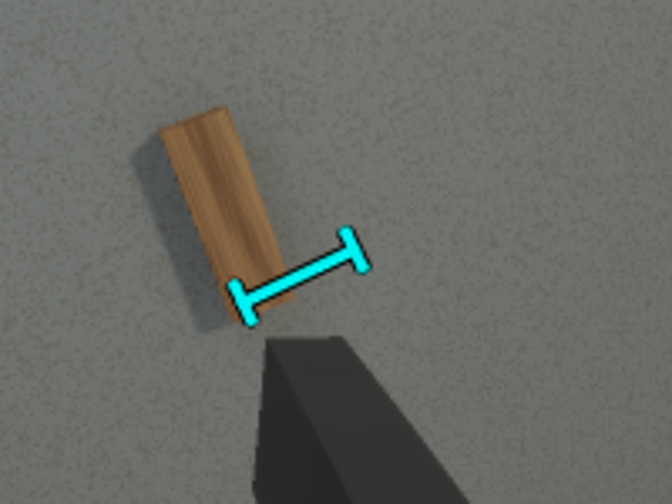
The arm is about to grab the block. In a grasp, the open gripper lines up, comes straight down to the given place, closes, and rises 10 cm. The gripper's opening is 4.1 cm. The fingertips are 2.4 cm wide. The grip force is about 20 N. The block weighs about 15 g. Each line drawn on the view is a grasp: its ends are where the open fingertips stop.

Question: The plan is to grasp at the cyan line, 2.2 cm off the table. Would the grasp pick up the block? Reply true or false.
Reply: false
